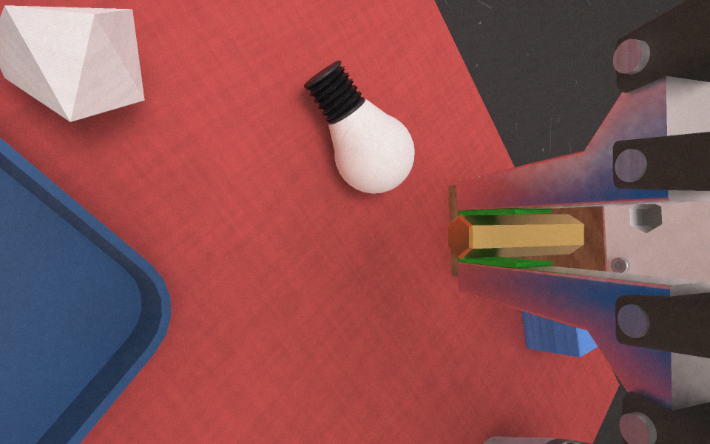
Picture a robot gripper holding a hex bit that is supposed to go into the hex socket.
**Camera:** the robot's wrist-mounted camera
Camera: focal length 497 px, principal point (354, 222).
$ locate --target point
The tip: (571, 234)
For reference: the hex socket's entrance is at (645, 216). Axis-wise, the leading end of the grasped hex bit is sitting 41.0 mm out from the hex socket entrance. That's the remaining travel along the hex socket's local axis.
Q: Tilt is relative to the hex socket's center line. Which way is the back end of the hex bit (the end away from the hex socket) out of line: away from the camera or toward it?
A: Away from the camera
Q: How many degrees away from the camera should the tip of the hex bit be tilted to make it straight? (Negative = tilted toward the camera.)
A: 12°
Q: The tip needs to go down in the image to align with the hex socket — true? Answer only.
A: no
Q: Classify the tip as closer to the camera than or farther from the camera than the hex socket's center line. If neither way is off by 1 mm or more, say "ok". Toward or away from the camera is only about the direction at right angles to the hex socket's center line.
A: ok
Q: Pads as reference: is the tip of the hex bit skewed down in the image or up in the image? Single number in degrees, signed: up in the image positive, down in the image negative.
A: 0
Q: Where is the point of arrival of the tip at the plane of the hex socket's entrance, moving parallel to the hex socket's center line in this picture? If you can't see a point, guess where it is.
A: (644, 232)
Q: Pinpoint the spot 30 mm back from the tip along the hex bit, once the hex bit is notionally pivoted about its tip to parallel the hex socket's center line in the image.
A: (495, 236)
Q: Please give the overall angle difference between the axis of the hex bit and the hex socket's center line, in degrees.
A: 12°
